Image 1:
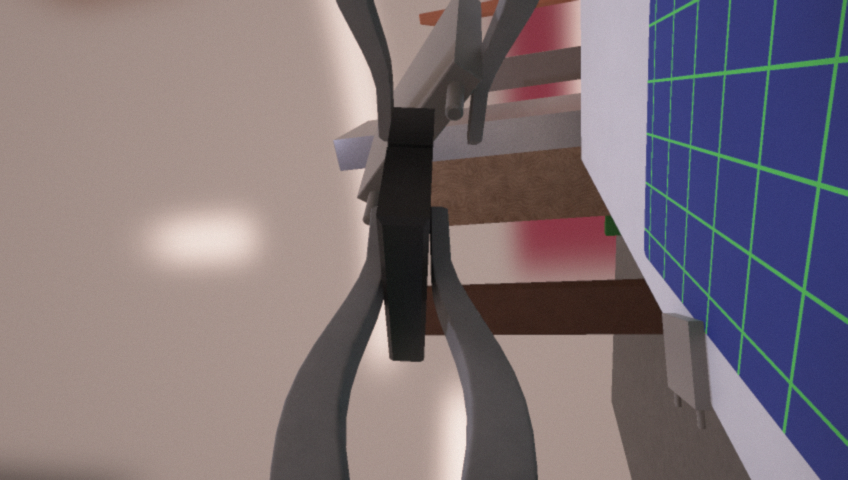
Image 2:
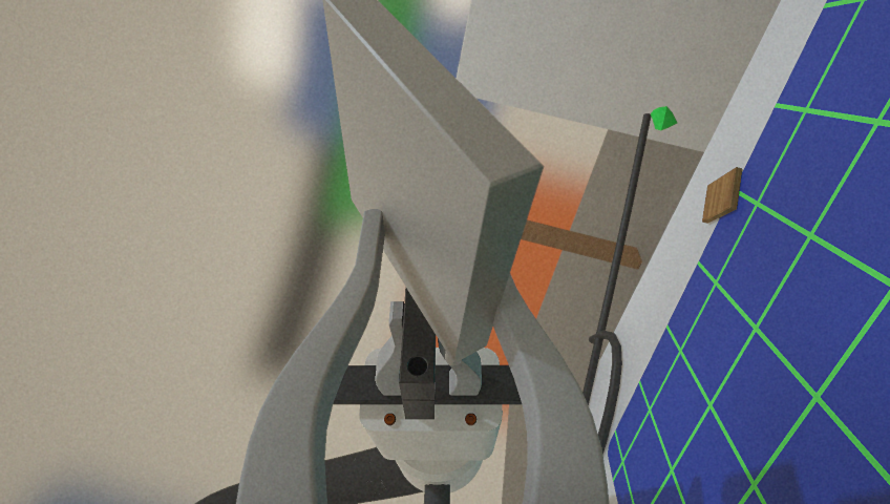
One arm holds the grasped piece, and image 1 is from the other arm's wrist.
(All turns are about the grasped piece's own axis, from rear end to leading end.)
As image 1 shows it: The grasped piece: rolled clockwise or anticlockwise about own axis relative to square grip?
Clockwise
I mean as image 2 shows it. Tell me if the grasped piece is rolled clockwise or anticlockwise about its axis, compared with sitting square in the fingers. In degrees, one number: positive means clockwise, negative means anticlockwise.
-31
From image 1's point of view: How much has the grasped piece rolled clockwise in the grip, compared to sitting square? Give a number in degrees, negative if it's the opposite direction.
31
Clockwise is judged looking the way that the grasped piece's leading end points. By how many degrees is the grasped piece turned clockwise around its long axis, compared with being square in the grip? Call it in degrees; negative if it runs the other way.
-31
